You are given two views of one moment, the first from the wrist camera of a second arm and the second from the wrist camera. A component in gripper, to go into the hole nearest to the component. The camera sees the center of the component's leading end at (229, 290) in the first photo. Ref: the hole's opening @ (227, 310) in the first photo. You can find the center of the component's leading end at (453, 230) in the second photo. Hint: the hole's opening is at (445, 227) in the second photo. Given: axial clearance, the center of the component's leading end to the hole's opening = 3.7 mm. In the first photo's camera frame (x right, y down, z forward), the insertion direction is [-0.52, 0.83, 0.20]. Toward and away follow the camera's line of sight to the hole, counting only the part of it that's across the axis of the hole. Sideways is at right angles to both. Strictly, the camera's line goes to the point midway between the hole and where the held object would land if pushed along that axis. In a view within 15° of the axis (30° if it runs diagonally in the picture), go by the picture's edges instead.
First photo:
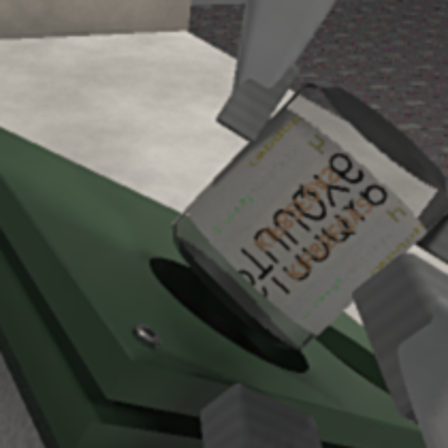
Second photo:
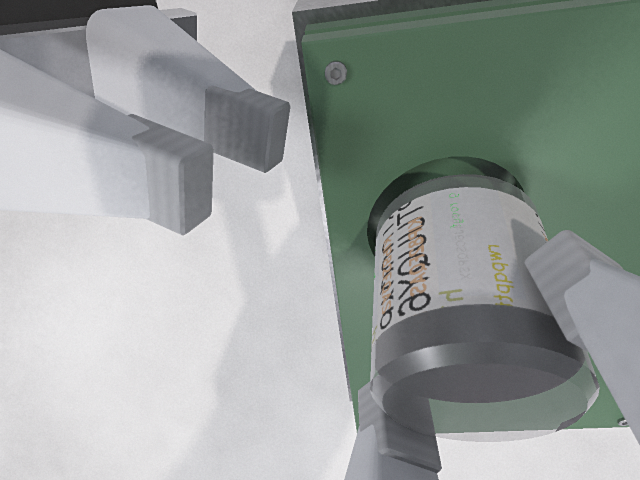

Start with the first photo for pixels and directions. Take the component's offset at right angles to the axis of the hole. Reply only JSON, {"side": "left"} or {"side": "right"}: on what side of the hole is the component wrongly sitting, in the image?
{"side": "left"}
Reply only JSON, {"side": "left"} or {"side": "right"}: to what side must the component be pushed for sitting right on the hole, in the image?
{"side": "right"}
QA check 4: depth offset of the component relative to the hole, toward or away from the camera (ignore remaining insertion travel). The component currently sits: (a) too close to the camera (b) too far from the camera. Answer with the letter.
a
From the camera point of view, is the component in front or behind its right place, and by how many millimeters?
In front, 1 mm
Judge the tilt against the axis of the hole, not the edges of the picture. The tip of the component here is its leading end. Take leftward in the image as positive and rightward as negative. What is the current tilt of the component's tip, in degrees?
10.1°
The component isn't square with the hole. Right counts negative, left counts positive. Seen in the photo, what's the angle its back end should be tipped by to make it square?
10.1°
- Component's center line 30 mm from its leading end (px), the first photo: (344, 174)
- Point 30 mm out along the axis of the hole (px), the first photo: (318, 180)
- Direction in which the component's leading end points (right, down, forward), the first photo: [-0.66, 0.72, 0.20]
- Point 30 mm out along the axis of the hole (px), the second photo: (482, 330)
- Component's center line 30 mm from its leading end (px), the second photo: (470, 354)
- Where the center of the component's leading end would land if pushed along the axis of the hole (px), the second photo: (449, 220)
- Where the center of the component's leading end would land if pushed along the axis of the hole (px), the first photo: (218, 305)
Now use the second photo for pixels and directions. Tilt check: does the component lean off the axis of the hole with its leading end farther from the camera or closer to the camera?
Closer
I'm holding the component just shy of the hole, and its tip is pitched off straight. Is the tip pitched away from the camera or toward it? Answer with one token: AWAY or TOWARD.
TOWARD
